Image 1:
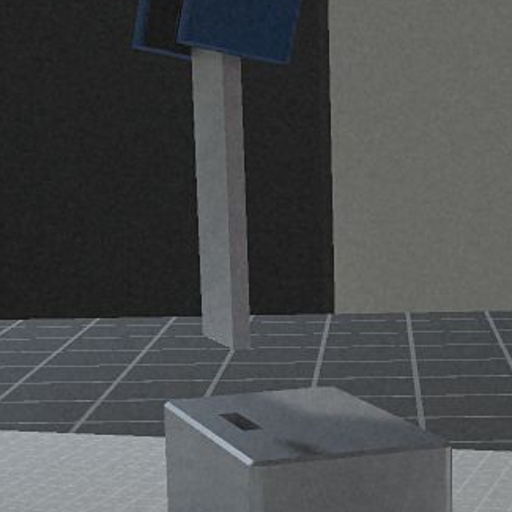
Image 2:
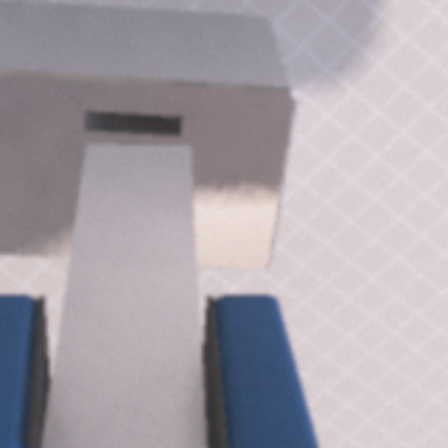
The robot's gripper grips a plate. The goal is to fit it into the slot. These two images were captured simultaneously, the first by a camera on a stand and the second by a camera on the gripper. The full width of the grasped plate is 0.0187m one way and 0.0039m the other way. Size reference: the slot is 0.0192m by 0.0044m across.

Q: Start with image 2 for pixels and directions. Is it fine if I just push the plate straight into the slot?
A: No. Tilt the plate's back end 2 degrees right, pivoting on its tip. Roll it 4 degrees clockwise, as seen from its back end. Shift the plate 0.8 mm left and 2.4 mm farther from the camera. Then guide it straight in.
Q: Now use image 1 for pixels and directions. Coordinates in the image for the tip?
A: [226, 341]
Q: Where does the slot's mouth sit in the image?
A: [240, 421]
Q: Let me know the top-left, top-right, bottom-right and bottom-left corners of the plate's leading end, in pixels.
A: [202, 335], [219, 333], [250, 348], [233, 350]
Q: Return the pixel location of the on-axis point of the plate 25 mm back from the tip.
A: [221, 225]
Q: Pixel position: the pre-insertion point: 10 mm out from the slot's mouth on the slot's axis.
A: [238, 375]
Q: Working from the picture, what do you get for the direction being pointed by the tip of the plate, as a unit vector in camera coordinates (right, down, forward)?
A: [0.03, 0.98, 0.18]
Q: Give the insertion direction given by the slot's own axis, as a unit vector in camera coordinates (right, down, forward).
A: [0.03, 0.99, 0.14]
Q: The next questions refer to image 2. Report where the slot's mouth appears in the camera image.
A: [133, 123]
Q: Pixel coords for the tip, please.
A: [138, 154]
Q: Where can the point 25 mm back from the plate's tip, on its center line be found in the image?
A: [135, 224]
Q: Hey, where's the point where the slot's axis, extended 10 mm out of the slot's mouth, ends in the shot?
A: [134, 147]
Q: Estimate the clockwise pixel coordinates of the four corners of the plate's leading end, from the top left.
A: [86, 143], [190, 145], [190, 165], [87, 163]
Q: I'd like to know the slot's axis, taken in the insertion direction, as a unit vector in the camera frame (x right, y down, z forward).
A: [0.01, -0.48, 0.88]
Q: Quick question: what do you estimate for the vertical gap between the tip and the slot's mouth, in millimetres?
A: 17.5
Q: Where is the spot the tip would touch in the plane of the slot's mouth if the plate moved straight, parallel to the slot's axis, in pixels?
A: [137, 112]
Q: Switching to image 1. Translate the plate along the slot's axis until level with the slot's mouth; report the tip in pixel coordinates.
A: [228, 422]
